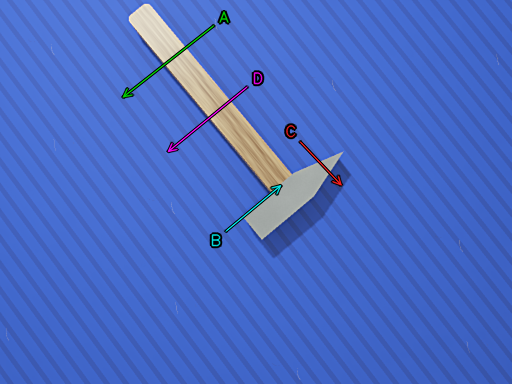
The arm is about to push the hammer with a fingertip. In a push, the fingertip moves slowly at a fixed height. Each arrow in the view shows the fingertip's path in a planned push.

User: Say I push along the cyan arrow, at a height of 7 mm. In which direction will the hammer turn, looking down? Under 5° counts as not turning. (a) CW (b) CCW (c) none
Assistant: c
